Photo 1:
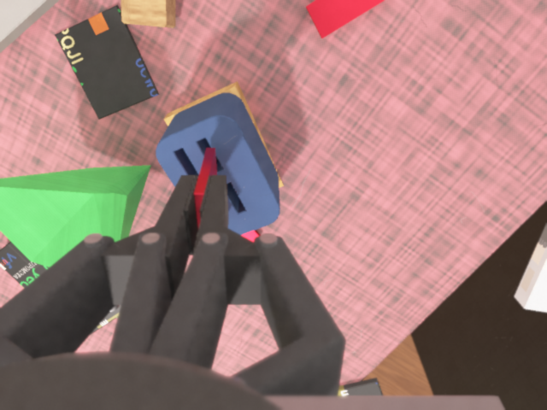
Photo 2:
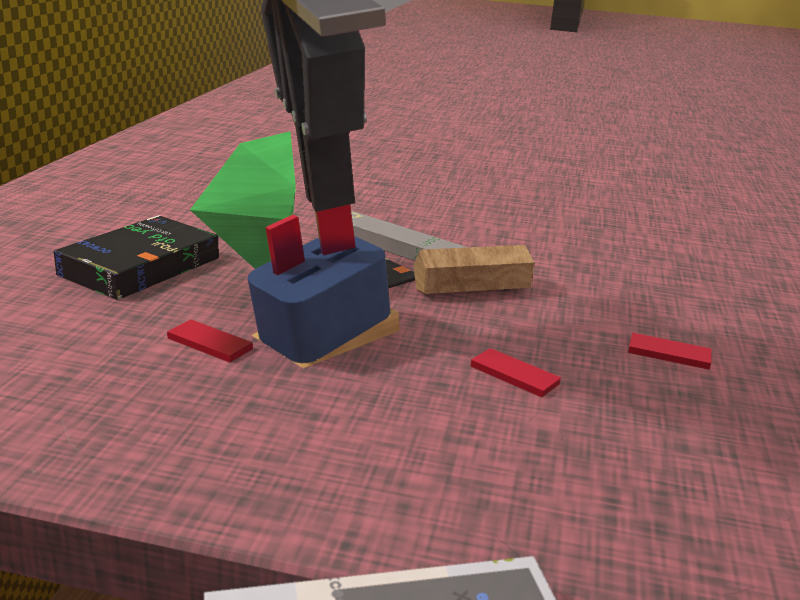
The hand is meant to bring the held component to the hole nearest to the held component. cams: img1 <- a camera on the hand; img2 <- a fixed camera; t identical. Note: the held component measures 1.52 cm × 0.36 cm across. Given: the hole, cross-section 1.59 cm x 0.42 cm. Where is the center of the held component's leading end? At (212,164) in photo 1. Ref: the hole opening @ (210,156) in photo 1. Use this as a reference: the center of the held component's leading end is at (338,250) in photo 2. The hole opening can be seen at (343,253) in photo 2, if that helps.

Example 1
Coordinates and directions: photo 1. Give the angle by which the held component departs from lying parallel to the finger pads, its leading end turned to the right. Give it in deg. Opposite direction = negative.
-0.7
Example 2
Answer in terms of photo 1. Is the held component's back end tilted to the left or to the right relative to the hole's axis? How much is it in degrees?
Right, 0.9°
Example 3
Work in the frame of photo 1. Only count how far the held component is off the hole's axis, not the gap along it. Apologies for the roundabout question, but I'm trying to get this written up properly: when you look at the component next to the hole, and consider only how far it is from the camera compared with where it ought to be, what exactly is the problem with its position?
It's too far from the camera
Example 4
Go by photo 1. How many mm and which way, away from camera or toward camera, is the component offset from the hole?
1.9 mm away from the camera.
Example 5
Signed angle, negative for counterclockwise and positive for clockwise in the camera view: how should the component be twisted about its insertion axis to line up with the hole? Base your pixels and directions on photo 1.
-24.1°
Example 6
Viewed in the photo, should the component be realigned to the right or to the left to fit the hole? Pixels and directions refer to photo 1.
Left
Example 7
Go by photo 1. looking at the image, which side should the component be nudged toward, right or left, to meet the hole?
left
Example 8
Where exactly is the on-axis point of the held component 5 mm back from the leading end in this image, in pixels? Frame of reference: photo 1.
(210,170)
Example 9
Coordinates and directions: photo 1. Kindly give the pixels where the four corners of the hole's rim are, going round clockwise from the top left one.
(196,142), (205,138), (223,169), (214,173)
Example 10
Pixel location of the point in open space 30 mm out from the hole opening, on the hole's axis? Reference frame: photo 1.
(200,191)
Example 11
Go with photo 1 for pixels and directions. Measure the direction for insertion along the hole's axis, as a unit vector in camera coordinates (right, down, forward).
[0.00, -0.53, 0.85]
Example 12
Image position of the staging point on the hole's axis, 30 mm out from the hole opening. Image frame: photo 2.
(336,193)
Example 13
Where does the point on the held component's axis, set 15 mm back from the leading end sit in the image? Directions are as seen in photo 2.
(334,220)
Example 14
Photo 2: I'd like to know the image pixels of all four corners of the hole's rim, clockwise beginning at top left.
(327,259), (353,245), (359,248), (333,262)
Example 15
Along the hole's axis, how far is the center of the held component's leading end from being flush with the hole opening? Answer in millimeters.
3.1 mm
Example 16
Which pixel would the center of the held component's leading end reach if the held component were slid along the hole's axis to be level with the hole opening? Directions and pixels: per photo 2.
(339,256)
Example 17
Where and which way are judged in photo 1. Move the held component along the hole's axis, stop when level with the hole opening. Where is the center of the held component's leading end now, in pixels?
(213,161)
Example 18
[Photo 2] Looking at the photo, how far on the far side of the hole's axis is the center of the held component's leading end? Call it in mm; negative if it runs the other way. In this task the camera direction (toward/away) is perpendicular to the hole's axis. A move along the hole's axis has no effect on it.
-1.6
